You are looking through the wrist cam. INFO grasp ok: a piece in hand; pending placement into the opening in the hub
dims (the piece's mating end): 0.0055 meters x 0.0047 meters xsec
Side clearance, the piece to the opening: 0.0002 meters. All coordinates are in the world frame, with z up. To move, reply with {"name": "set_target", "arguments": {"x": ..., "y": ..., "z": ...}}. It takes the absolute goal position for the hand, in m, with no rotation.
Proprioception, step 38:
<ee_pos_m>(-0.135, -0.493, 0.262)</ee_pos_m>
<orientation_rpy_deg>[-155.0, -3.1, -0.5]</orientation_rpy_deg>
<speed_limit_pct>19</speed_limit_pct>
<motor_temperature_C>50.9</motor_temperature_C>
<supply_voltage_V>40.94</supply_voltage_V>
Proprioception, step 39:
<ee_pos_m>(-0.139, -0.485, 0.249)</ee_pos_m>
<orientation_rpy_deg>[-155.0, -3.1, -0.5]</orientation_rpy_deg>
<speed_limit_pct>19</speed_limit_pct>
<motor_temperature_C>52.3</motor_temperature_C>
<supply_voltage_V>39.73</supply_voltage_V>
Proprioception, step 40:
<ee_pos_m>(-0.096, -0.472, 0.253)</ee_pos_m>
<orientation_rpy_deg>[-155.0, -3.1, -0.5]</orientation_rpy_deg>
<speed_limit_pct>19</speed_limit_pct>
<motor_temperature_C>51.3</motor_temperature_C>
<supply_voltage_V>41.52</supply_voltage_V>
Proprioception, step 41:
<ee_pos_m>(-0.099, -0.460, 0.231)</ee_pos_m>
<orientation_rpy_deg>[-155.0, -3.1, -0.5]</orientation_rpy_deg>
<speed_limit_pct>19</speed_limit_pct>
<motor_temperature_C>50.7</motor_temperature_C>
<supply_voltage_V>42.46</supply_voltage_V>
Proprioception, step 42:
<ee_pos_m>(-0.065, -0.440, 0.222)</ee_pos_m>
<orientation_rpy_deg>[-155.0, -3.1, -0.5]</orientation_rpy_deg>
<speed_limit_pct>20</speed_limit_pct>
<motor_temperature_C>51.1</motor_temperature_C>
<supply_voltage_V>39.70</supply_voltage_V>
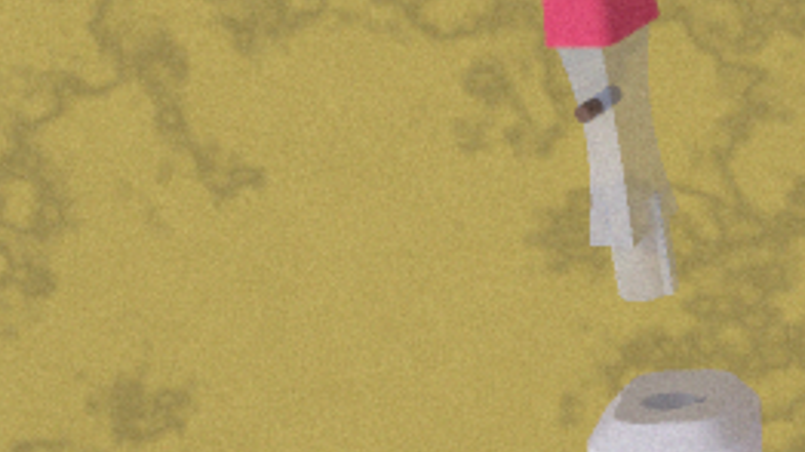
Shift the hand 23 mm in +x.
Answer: {"name": "set_target", "arguments": {"x": -0.042, "y": -0.440, "z": 0.222}}

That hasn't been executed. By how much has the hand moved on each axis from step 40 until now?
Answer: (0.031, 0.032, -0.031)
